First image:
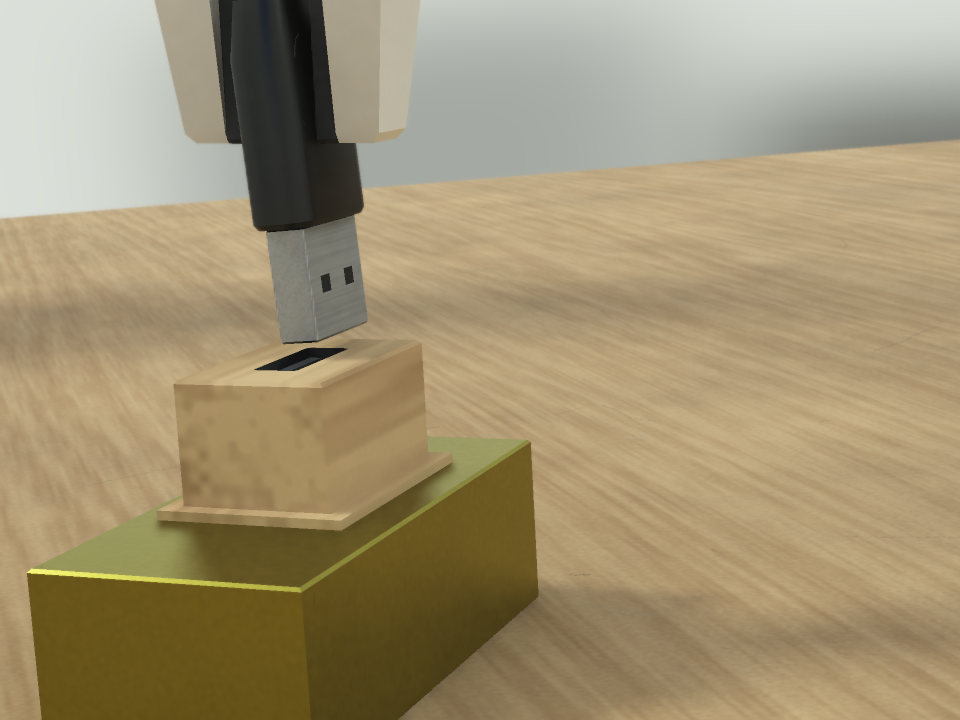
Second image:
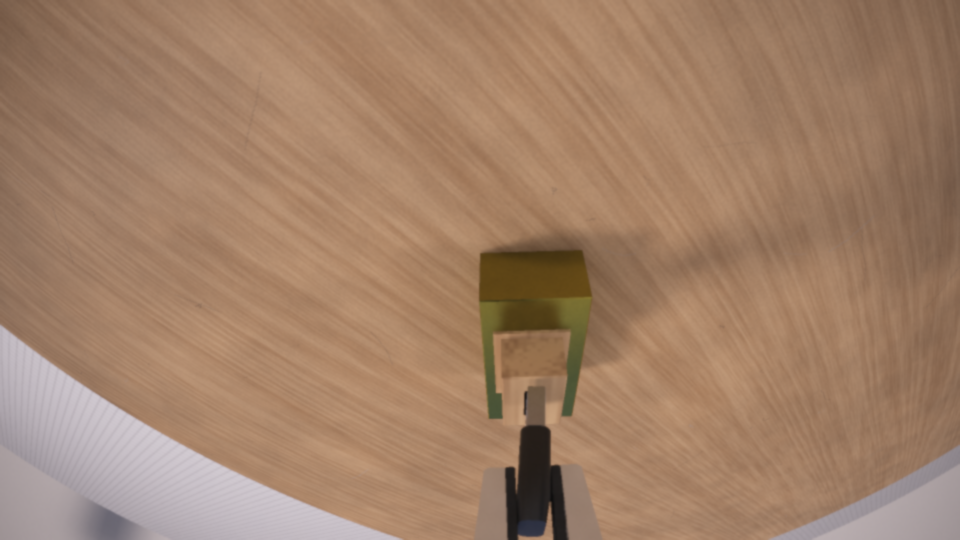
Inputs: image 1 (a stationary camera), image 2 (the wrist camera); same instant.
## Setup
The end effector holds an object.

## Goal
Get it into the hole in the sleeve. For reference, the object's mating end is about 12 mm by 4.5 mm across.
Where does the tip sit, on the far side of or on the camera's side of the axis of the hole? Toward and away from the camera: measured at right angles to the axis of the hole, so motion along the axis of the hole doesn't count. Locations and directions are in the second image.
camera's side

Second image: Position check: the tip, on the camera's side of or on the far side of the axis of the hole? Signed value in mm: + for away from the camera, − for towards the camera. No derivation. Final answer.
-5

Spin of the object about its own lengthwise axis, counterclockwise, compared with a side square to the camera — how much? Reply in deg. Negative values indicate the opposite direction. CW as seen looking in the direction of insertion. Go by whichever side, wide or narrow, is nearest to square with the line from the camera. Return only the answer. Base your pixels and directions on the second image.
-2

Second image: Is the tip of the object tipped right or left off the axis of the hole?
right

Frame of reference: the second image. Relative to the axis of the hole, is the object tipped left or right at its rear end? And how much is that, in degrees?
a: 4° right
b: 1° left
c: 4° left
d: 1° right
c

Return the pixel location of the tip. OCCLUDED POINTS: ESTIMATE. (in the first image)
(325, 333)

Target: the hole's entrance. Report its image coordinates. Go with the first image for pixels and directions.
(302, 358)

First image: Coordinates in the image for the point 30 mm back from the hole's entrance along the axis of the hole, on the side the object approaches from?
(280, 67)

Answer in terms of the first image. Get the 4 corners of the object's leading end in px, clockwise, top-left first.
(280, 344), (332, 324), (369, 322), (318, 342)

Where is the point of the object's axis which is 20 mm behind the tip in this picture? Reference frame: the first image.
(300, 145)

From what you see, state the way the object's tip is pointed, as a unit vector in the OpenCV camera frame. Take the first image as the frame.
[0.12, 0.98, 0.16]

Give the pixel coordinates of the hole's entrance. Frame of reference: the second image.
(533, 403)

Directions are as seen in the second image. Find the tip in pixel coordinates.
(535, 398)

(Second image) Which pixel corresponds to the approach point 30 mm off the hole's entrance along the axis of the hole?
(538, 507)

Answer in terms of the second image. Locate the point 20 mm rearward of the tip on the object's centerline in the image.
(533, 468)

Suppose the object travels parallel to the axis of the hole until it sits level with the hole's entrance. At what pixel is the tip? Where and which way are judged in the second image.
(535, 392)

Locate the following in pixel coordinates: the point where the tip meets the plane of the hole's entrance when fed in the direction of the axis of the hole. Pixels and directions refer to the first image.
(326, 349)

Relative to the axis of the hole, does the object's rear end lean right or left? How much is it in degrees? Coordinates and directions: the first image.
left, 4°
